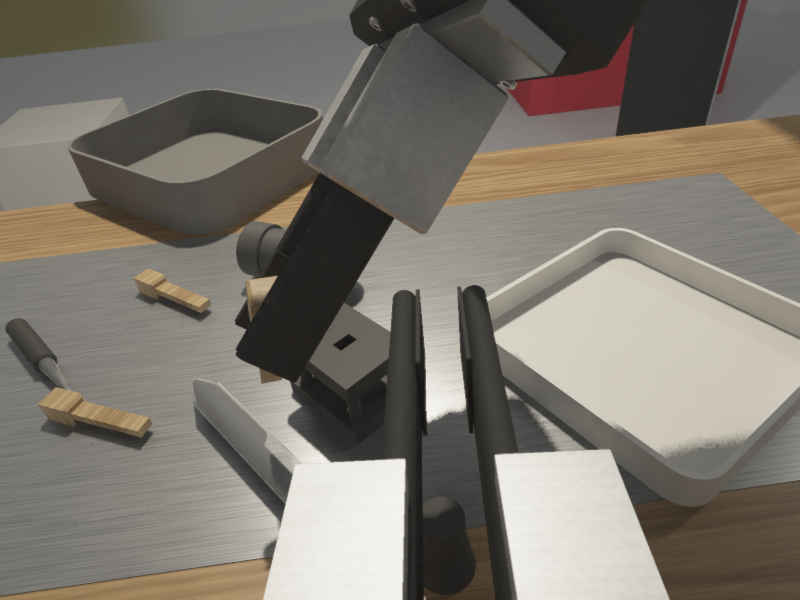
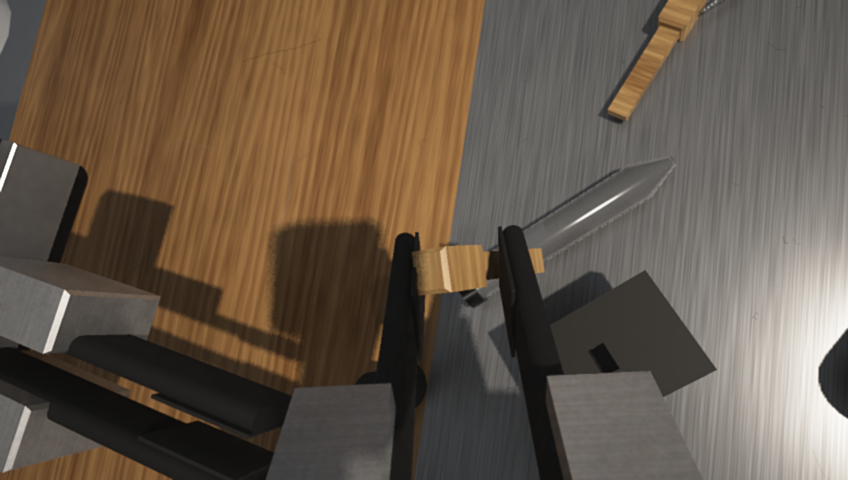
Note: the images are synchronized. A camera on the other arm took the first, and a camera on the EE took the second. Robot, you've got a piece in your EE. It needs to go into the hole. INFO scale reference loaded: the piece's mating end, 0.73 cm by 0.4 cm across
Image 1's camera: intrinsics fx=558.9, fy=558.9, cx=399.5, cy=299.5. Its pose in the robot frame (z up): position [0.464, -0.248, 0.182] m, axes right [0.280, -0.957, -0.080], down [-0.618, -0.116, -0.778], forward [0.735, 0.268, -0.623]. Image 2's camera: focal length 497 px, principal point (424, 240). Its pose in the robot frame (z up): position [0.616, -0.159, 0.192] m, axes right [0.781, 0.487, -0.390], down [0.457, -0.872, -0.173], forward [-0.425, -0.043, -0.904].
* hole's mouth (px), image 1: (344, 342)
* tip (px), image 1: (270, 377)
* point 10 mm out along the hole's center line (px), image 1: (341, 323)
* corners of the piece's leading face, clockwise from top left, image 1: (259, 374), (280, 370), (282, 379), (261, 384)
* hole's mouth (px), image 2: (603, 359)
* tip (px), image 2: (537, 260)
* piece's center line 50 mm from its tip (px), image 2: (433, 271)
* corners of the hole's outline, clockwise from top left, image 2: (587, 351), (602, 342), (619, 368), (603, 376)
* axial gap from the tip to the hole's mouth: 7 mm
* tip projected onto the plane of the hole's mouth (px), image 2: (541, 264)
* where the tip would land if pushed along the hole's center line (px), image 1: (275, 390)
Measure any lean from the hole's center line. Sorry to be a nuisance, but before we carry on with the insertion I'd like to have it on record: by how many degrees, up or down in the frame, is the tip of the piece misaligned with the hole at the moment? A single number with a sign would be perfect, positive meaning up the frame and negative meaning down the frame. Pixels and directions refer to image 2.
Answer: +9°
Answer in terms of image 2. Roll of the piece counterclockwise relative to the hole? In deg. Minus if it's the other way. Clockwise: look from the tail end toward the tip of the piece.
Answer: -27
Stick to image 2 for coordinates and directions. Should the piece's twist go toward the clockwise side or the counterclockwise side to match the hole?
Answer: counterclockwise
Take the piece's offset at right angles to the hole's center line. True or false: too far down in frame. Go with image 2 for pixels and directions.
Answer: False
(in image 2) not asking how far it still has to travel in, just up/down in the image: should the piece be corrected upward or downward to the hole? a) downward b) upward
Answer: a
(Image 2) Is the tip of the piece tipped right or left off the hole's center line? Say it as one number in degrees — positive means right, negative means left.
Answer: 18
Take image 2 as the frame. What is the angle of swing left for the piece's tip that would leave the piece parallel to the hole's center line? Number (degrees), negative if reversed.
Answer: 18
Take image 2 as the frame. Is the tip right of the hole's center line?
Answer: no
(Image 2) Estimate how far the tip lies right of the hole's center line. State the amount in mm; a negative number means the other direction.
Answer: -17
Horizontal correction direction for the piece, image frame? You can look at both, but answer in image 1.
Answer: right
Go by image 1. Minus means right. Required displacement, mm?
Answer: -30 mm
